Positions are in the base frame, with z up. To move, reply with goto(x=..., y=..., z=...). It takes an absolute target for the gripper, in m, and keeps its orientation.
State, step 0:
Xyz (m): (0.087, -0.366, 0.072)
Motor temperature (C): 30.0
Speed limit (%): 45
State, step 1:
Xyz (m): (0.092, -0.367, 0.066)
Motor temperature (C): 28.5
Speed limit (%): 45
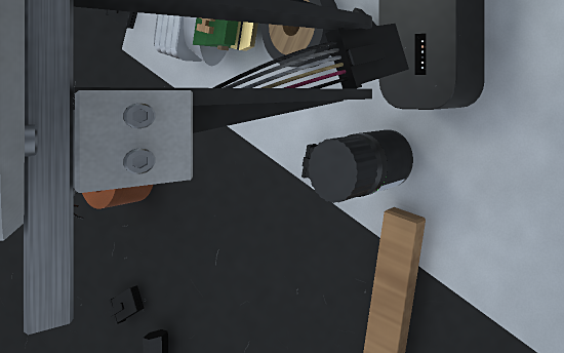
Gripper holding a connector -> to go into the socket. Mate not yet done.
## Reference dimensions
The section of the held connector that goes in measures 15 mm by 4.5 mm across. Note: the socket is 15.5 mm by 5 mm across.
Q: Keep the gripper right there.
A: goto(x=0.092, y=-0.367, z=0.066)

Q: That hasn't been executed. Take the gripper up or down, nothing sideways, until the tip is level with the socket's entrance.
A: goto(x=0.092, y=-0.367, z=0.041)

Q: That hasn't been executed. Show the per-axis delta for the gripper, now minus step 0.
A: (0.005, -0.001, -0.006)
